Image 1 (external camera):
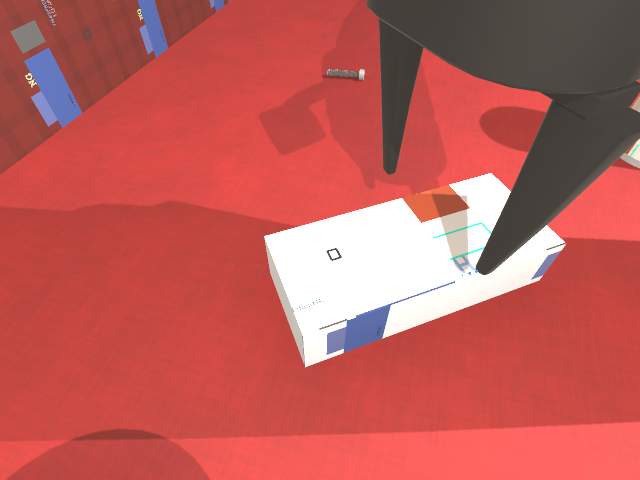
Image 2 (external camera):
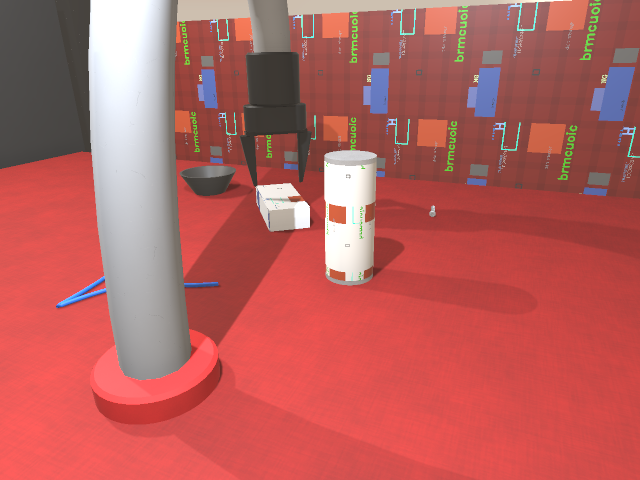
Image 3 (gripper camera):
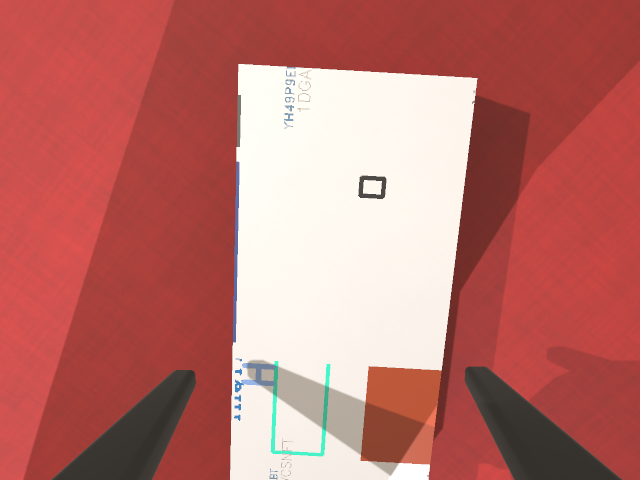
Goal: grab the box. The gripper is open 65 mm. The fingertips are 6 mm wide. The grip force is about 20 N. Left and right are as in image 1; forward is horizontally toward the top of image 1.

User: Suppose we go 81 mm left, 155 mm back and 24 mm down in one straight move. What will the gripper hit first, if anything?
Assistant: The bowl
